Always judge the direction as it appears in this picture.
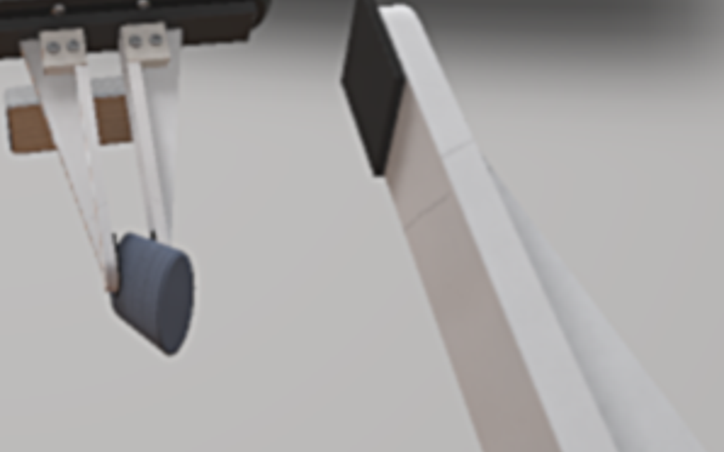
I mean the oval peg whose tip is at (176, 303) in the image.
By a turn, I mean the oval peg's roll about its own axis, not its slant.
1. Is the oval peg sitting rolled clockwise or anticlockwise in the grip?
clockwise
